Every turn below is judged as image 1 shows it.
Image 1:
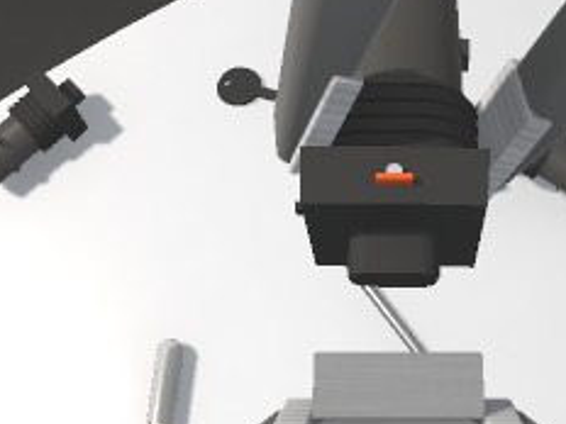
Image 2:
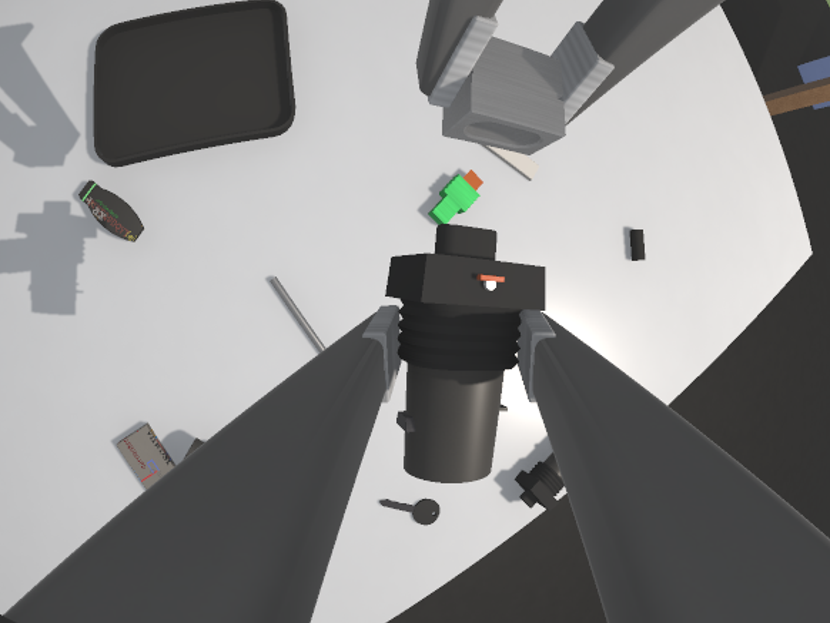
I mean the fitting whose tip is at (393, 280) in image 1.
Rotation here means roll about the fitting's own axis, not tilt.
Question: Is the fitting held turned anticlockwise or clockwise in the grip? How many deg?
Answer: 25° anticlockwise
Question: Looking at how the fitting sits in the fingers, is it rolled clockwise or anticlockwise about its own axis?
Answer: anticlockwise
